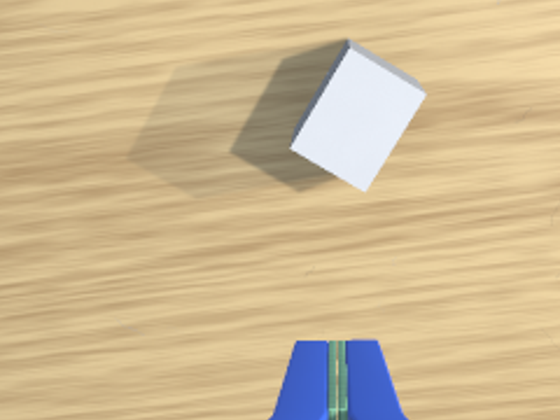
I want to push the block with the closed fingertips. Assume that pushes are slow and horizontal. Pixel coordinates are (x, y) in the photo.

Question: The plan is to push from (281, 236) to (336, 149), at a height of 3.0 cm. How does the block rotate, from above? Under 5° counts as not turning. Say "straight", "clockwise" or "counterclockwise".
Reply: straight
